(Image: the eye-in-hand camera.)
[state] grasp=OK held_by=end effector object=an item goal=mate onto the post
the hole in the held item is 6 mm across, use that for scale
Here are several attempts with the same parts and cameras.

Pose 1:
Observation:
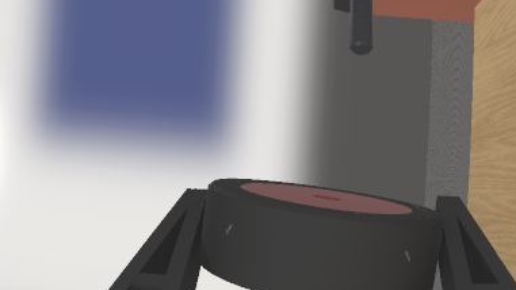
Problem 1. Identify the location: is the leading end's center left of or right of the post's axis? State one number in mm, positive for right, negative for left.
-7
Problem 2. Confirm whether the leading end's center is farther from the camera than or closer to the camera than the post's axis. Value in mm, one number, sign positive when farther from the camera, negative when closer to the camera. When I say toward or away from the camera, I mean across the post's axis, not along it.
-5
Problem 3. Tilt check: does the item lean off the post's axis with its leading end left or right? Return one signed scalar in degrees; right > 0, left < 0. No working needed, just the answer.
7
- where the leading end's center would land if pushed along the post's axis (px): (331, 37)
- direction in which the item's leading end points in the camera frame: [0.15, -0.99, 0.06]
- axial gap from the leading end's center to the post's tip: 39 mm

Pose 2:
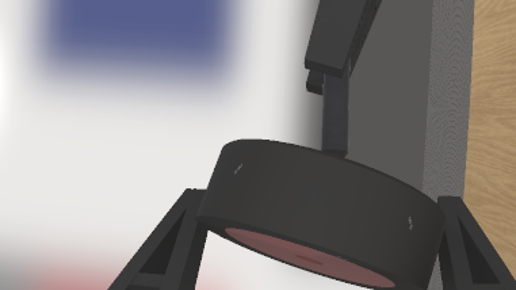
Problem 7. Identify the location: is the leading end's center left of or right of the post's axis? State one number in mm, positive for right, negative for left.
0
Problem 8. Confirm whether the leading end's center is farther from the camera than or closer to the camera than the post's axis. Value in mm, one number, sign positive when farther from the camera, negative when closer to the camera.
0
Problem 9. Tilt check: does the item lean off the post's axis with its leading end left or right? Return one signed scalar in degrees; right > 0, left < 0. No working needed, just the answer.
16
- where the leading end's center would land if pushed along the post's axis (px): (334, 155)
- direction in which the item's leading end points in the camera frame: [0.30, -0.88, 0.36]
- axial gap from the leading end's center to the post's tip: 7 mm

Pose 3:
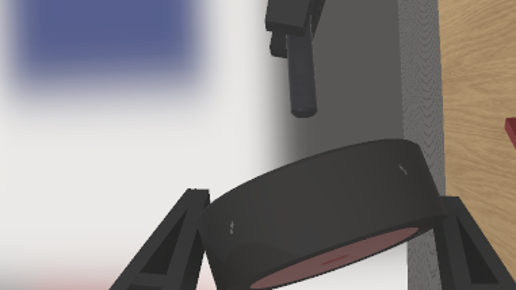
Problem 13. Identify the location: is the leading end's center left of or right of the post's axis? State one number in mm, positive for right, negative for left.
0
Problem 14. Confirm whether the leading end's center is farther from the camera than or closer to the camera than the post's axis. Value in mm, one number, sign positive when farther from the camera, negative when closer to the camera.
3
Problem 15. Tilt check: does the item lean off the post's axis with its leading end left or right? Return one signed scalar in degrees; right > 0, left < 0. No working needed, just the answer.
-15
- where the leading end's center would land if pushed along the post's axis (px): (304, 119)
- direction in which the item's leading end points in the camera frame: [-0.33, -0.88, 0.34]
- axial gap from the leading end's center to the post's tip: 15 mm

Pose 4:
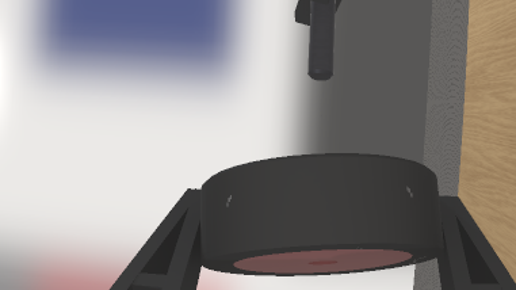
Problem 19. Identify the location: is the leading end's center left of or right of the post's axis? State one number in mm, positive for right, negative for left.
0
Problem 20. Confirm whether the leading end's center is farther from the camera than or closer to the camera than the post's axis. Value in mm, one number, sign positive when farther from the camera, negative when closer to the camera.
-1
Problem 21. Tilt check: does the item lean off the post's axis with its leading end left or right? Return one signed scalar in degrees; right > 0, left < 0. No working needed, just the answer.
-5
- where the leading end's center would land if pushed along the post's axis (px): (322, 74)
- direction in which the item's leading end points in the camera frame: [-0.06, -0.92, 0.38]
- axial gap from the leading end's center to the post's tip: 25 mm

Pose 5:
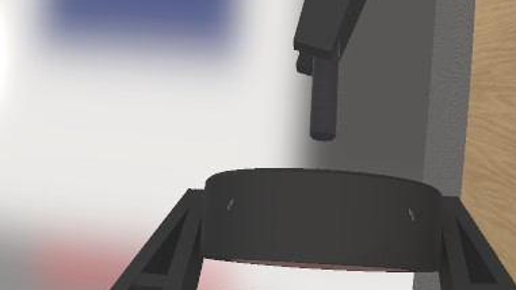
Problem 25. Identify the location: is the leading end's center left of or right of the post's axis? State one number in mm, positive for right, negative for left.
1
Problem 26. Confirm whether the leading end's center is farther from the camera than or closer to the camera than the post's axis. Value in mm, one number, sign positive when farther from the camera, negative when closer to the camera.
1
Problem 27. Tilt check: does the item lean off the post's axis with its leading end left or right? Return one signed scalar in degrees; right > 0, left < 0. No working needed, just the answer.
1
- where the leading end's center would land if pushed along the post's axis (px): (325, 139)
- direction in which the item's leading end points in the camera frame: [0.06, -0.95, 0.29]
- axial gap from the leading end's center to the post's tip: 10 mm

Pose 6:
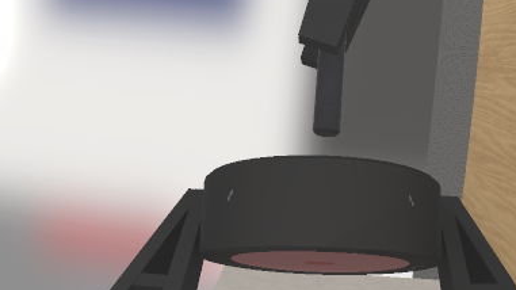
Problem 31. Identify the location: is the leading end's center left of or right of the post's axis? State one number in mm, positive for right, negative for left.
0
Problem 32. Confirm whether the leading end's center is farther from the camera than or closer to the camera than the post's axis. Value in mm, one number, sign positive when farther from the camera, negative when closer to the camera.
3
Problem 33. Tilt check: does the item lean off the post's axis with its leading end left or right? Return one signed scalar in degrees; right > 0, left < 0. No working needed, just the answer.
-2
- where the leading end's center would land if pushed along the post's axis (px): (325, 137)
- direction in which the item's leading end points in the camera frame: [0.03, -0.93, 0.37]
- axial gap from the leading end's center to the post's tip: 10 mm

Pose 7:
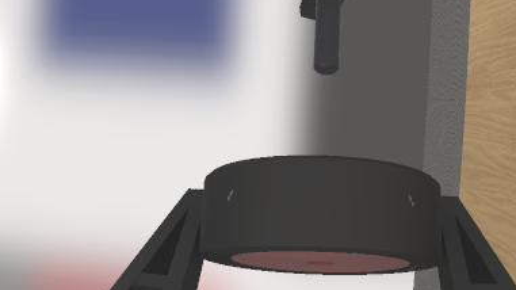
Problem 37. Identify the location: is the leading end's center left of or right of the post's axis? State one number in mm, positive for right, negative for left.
0
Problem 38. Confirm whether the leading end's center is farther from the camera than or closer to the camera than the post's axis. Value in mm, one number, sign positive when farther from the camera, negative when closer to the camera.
0
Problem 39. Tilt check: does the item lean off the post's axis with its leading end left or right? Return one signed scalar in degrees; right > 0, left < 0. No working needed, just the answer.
0
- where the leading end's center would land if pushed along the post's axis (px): (326, 70)
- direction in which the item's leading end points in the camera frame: [0.03, -0.93, 0.37]
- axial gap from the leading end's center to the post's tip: 26 mm

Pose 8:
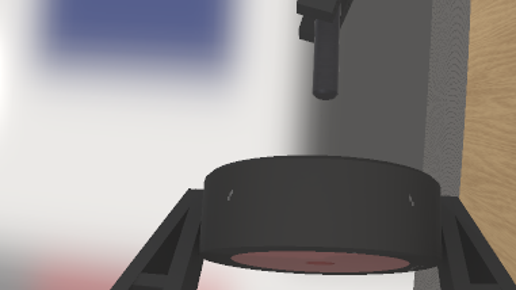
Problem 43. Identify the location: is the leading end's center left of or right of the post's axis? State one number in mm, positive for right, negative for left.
0
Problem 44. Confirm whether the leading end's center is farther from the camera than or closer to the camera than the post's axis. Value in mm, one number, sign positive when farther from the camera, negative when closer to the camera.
-1
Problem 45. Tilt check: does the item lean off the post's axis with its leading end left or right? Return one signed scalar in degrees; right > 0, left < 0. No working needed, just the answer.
0
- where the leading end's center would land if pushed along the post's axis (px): (325, 94)
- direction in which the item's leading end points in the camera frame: [0.03, -0.93, 0.37]
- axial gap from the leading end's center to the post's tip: 20 mm
